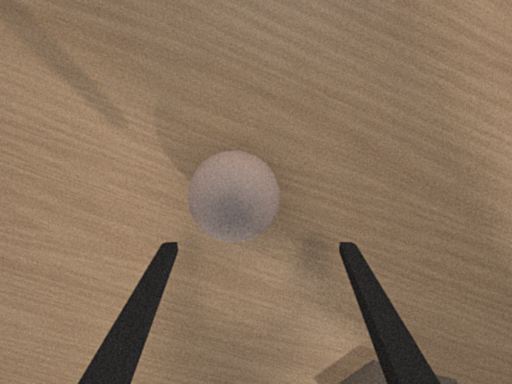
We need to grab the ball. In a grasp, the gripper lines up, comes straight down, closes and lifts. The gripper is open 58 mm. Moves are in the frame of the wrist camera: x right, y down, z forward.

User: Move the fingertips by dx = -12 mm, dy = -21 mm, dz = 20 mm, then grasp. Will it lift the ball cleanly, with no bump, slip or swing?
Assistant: Yes
